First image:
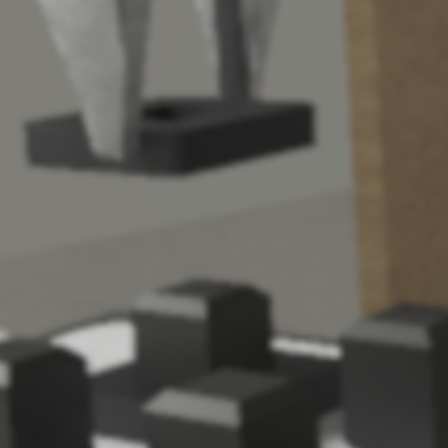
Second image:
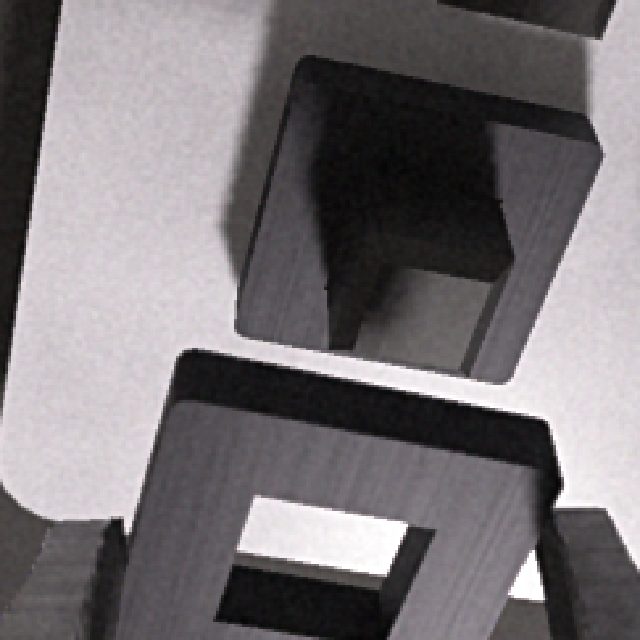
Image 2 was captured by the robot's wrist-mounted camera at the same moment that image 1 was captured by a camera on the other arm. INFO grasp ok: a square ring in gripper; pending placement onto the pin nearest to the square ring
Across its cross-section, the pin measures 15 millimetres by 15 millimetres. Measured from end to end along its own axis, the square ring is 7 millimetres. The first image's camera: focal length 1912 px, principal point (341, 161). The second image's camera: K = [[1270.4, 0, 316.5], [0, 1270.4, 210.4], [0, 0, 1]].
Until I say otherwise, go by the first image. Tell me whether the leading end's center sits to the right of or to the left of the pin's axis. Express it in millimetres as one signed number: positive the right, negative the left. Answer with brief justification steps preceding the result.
Leading end at (173, 156), pin at (200, 288)
Gap along the axis ≈ 18.1 mm
Pushed straight on, it lands at (181, 271)
Its miss has a component of 17.5 px to the left
Scale that way ≈ 6.61 px/mm
Offset = 17.5 / 6.61 = 2.6 mm
So: -2.6

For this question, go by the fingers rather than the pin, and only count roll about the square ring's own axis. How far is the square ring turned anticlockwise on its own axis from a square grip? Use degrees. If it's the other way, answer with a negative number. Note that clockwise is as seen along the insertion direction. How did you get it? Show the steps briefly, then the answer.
Across its leading end, its midline runs from (98, 150) to (252, 162)
Square in the fingers, that would run from (80, 155) to (269, 157)
So it's rolled about 17° clockwise
So: -17

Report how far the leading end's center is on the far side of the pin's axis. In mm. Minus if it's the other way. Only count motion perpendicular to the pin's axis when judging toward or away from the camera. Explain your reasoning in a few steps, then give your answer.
The first image: leading end at (173, 156), pin at (200, 288)
The second image: leading end at (321, 517), pin at (421, 318)
Let g be the gap along the axis, d the offset away from the first image's camera, and s the offset to the right in the first image
s ≈ -2.7 mm
In the first image it looks 20.5 mm out along the axis: 0.98 g + 0.22 d = 20.5
In the second image it looks -11.3 mm across the axis (right is positive): -0.94 d - 0.34 s = -11.3
Solving: g = 18.0 mm, d = 13.0 mm
So: 13.0
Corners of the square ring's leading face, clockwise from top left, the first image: (22, 166), (169, 135), (321, 145), (177, 179)
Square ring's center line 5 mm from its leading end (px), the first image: (171, 124)
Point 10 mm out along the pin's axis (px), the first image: (195, 222)
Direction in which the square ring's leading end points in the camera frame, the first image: [0.05, 0.99, 0.16]
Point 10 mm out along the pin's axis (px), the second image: (430, 384)
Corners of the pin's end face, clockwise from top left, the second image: (382, 262), (492, 283), (458, 370), (353, 351)
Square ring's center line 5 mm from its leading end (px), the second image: (321, 560)
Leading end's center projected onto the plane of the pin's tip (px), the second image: (318, 386)

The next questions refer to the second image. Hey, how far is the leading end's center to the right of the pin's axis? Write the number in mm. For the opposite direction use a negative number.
-10.7

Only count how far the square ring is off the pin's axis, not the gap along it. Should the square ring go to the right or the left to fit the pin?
It should go to the right.
